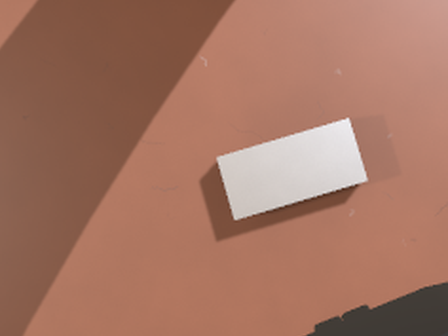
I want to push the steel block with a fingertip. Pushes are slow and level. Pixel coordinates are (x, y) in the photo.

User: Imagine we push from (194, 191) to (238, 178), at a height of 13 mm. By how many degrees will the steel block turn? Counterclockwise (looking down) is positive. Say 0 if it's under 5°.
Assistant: 0
